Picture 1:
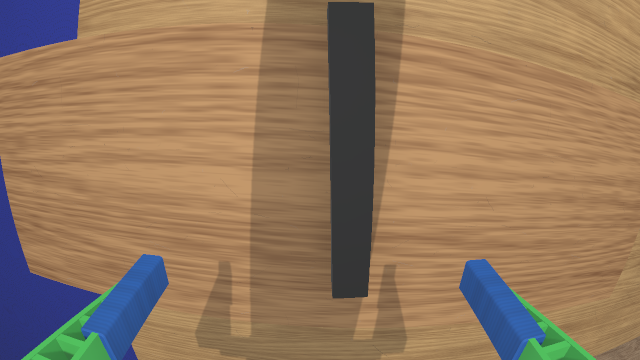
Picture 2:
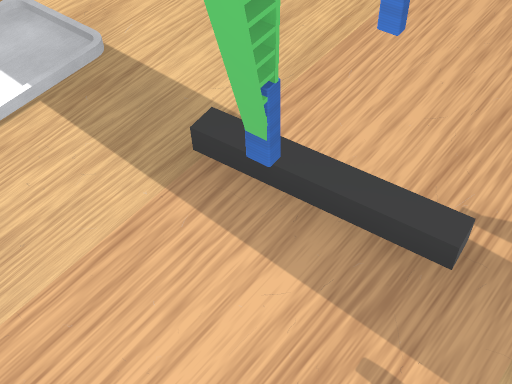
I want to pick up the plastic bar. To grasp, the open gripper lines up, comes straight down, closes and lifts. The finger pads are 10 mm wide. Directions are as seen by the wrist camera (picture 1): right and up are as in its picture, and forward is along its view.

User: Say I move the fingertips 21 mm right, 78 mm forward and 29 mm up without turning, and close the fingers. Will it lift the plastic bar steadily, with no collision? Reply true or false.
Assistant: false
